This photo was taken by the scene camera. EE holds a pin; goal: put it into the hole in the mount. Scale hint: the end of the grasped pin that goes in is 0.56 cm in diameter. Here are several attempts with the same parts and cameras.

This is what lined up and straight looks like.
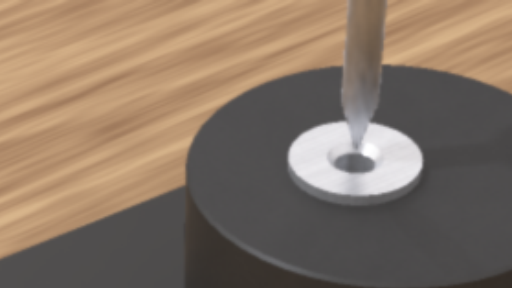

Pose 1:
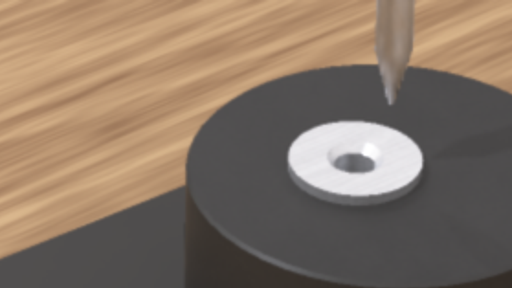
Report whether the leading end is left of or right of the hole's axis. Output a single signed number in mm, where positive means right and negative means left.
+5
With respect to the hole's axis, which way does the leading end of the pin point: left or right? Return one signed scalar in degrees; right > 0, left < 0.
+2
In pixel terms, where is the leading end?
[391, 103]
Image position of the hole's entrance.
[355, 157]
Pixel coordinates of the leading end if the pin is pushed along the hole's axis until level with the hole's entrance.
[386, 152]

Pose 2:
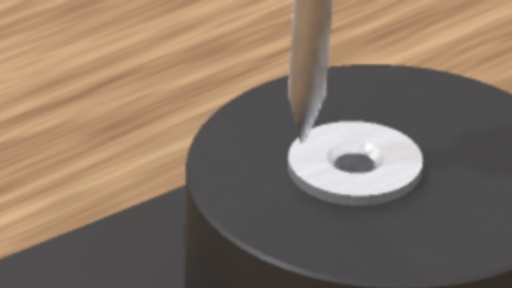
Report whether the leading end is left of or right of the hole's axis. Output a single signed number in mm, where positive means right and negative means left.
-8
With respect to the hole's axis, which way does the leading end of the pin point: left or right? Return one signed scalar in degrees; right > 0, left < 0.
-1
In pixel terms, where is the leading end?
[302, 142]
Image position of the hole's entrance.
[355, 157]
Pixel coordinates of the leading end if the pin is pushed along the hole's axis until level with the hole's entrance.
[301, 163]
